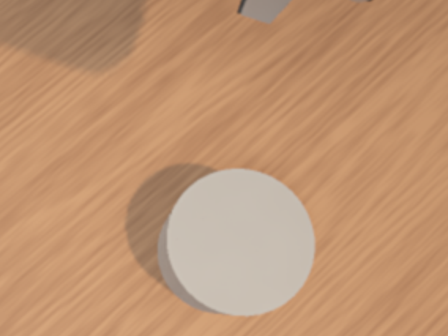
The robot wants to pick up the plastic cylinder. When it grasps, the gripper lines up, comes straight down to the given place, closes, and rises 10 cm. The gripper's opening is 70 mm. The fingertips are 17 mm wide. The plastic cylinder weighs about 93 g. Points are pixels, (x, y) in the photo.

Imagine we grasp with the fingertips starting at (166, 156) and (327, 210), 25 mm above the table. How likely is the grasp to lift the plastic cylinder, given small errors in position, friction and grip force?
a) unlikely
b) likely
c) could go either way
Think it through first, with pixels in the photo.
Way in: clear.
The fingers overlap it by 18 mm from their tips.
They meet a corner or a slope.
That's too steep for friction to hold.
Answer: a
